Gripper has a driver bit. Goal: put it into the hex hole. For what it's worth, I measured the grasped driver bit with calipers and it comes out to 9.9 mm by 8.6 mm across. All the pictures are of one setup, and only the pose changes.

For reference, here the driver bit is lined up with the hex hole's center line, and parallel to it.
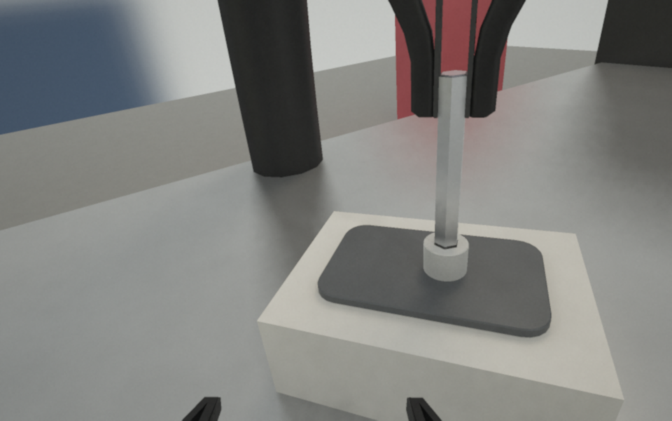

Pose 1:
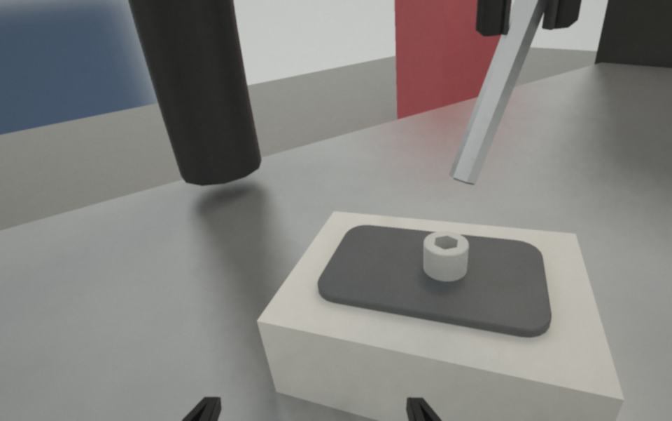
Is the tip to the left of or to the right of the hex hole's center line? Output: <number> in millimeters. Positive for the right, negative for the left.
+4.4

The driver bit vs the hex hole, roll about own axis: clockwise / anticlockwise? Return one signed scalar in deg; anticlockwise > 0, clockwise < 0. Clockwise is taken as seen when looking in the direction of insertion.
+20

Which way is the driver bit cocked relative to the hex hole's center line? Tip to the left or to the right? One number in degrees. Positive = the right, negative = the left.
-17
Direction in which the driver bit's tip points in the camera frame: [-0.29, 0.93, 0.24]

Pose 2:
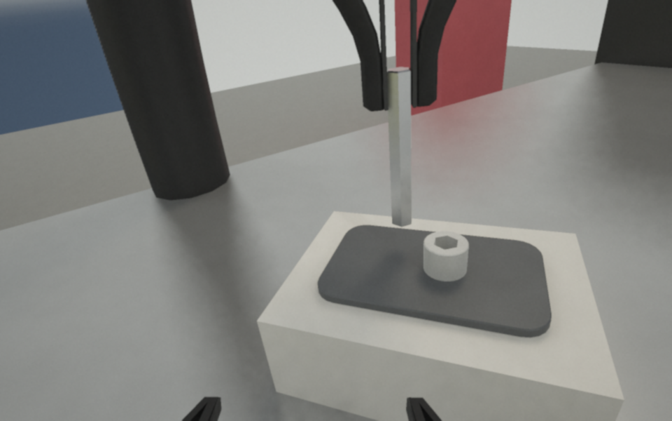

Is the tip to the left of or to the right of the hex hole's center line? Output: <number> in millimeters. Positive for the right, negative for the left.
-18.3

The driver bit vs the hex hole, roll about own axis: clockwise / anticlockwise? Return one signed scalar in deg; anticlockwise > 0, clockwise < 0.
+9

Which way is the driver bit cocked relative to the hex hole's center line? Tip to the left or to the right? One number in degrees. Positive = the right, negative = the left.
0
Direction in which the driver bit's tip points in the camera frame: [0.10, 0.87, 0.48]

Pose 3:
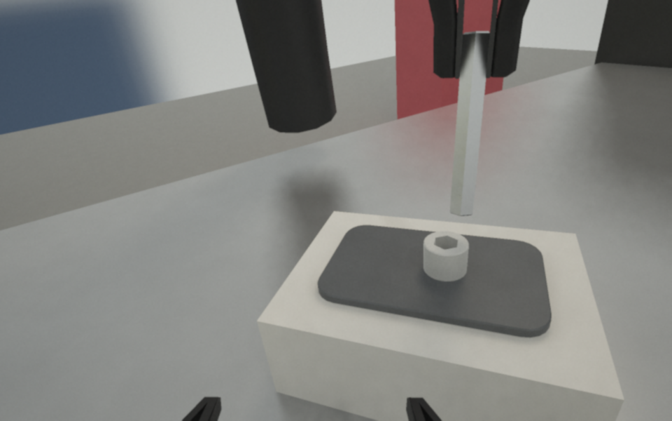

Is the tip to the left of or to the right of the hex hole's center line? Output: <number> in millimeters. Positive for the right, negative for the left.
+5.3

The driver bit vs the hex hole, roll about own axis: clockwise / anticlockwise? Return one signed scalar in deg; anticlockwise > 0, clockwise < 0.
-1

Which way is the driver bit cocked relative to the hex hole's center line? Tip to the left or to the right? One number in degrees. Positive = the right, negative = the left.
-1
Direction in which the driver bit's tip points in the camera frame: [0.03, 0.94, 0.33]

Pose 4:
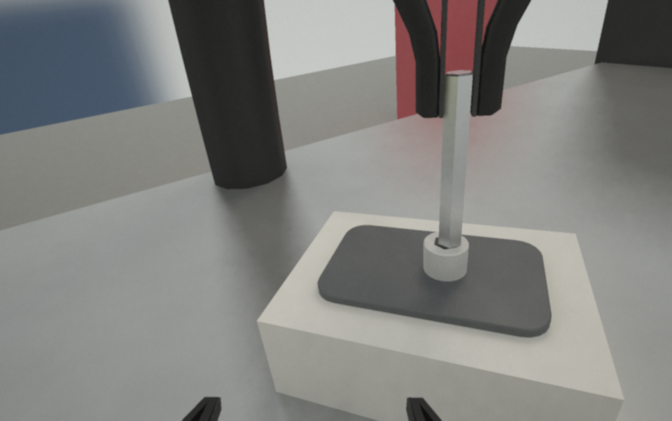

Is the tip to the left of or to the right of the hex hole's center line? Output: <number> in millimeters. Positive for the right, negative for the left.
+1.5

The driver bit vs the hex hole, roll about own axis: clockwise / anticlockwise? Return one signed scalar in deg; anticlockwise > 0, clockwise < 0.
+2

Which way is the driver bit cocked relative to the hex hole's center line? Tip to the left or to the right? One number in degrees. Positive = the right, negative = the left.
0
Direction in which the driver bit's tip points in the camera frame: [0.09, 0.89, 0.45]
